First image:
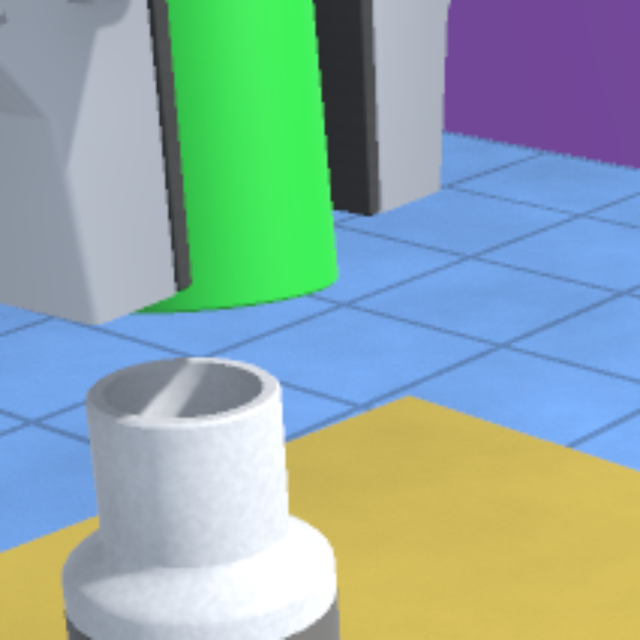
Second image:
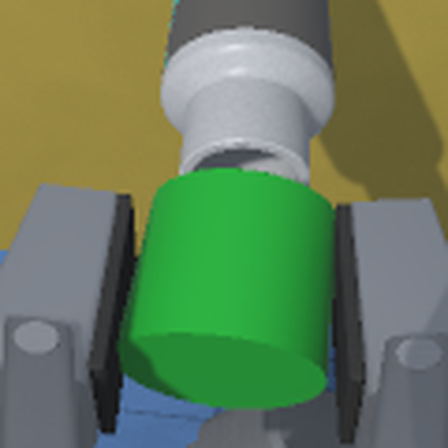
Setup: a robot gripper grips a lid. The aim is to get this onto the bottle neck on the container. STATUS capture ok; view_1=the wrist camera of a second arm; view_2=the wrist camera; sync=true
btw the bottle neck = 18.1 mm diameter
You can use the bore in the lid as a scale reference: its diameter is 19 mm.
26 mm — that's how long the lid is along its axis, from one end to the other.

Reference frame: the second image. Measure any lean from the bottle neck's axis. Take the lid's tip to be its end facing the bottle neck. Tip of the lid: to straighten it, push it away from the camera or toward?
Away
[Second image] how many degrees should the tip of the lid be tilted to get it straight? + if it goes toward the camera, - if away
-7°
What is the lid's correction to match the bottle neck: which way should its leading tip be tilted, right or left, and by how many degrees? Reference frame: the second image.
Left, 5 degrees
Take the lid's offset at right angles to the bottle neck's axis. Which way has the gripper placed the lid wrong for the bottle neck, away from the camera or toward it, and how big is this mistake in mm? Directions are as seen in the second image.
Toward the camera, 4 mm.
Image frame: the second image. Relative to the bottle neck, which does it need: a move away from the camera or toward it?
away
